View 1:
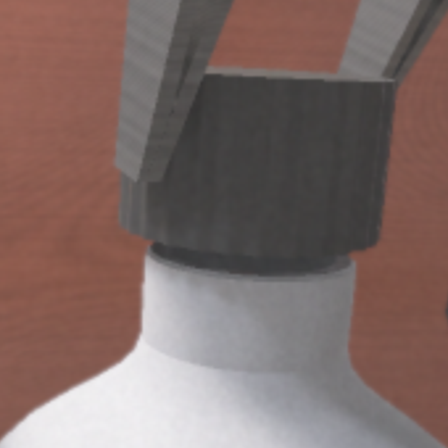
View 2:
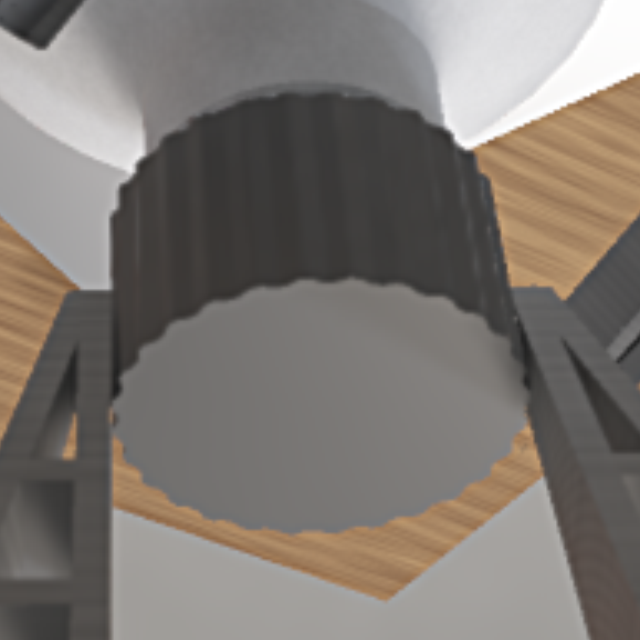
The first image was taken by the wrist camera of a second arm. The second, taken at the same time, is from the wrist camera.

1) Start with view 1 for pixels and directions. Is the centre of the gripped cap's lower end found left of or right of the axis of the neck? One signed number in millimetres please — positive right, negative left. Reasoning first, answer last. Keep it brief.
Leading end at (247, 228), neck at (250, 252)
Gap along the axis ≈ 3.1 mm
Pushed straight on, it lands at (246, 251)
Its miss has a component of 4.4 px left
Scale that way ≈ 7.49 px/mm
Offset = 4.4 / 7.49 = 0.6 mm
=> -0.6
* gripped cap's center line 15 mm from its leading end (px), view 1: (256, 114)
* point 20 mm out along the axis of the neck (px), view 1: (262, 100)
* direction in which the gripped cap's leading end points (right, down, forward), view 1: [-0.05, 0.97, 0.25]
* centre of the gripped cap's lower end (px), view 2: (301, 227)
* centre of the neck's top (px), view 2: (299, 195)
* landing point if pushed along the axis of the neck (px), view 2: (299, 201)
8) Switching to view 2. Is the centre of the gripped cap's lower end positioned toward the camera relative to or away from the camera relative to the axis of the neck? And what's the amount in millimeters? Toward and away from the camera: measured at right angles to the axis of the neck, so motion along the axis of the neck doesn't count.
0.7 mm away
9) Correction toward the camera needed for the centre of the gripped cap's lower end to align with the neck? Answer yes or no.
yes
